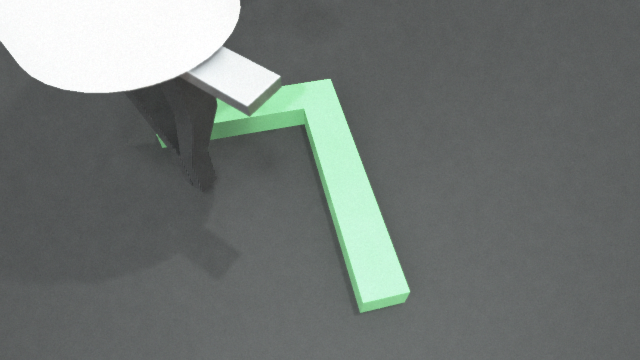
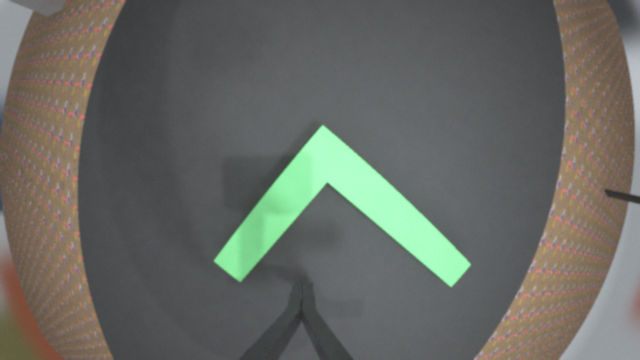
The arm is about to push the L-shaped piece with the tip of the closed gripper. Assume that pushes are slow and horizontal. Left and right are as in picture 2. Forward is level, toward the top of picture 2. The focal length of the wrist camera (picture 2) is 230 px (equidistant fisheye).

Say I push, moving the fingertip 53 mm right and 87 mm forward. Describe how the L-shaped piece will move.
It slides along with almost no turn.
